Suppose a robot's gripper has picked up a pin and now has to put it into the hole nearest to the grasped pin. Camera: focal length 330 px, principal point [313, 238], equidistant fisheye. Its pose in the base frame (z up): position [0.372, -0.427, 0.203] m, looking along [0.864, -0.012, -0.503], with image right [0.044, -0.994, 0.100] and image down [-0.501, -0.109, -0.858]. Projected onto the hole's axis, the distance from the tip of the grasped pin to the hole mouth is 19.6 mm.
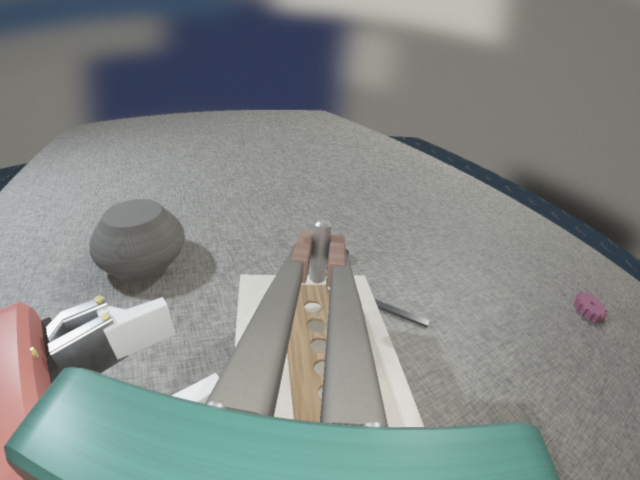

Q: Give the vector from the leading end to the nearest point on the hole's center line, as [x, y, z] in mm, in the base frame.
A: [-0.3, 0.0, 0.0]
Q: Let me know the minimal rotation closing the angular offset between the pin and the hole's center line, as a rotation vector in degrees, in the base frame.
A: [1, -7, 0]
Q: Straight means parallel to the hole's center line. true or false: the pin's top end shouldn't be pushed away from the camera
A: true
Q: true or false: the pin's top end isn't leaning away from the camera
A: false
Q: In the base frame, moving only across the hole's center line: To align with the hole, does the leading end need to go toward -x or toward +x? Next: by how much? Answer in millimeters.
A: -x, 0.3 mm
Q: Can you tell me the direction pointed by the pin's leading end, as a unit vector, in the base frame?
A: [-0.11, -0.02, -0.99]
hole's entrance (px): [313, 306]
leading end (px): [317, 280]
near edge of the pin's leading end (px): [316, 283]
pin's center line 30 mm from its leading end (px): [322, 231]
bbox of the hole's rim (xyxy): [304, 300, 322, 312]
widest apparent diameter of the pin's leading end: 11 px
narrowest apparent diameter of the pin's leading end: 6 px
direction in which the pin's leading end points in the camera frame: [-0.09, 0.91, 0.40]
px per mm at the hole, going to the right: 1.7
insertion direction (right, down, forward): [-0.10, 0.86, 0.50]
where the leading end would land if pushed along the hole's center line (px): [313, 306]
